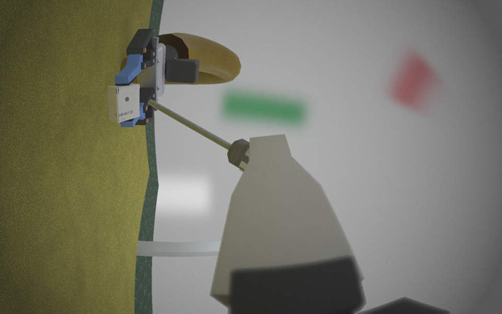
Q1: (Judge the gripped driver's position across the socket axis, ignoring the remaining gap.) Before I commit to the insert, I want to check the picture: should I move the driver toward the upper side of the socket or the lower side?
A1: Move it toward the lower side in the picture.
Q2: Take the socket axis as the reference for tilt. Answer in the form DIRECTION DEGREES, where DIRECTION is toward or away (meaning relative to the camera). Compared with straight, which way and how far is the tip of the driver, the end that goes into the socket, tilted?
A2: toward 7
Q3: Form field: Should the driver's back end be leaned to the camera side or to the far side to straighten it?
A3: The back end should be leaned 7° to the camera side.
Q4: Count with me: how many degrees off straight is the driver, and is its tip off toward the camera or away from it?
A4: 7 degrees, toward the camera.
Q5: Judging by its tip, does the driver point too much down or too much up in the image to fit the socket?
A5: up
